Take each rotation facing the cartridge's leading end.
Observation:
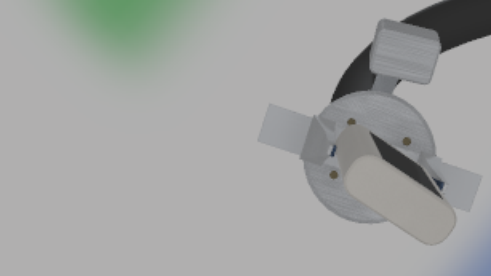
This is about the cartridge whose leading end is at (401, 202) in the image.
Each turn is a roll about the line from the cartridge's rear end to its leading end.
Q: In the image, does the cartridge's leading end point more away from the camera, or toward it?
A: Toward
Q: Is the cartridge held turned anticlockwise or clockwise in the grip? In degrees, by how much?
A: Clockwise, 16°
